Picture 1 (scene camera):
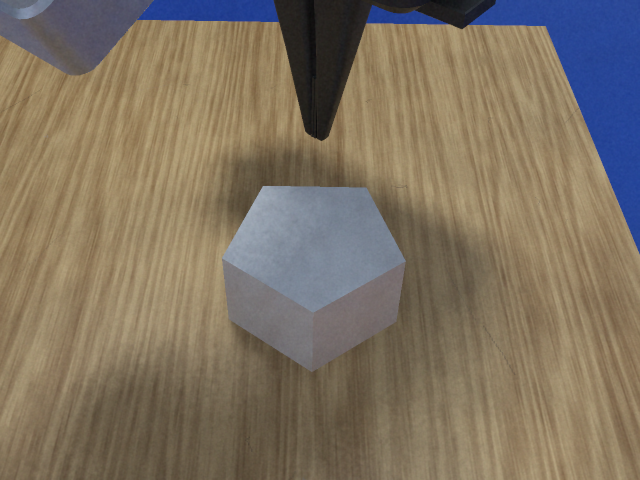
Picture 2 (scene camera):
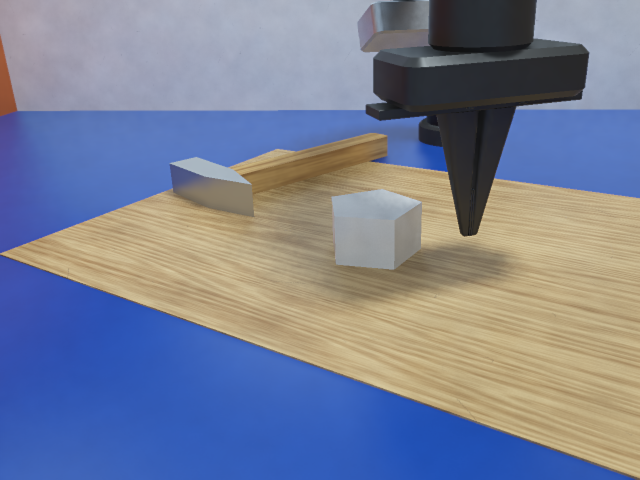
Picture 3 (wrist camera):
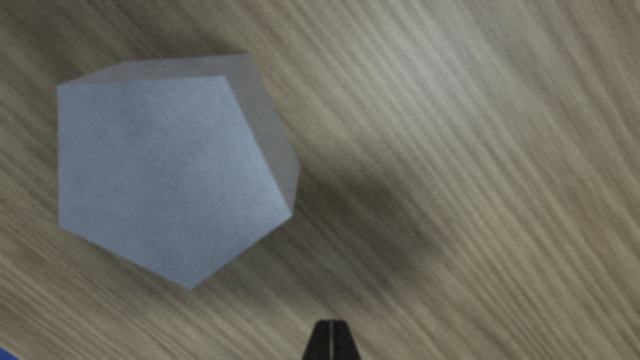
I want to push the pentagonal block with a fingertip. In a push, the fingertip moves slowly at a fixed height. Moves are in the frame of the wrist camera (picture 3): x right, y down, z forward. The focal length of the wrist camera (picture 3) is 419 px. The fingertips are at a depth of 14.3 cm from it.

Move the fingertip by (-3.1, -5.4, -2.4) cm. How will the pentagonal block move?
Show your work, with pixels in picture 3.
The push goes from (331, 323) to (225, 162).
In picture 3, it goes mostly up.
The center of mass is at (186, 161). Projected to the push's height, it's at (176, 173).
The push's line passes right of the center of mass.
Pushing up, right of the center of mass, turns it counterclockwise.
Answer: It slides, and turns counterclockwise by about 20° (seen from above).
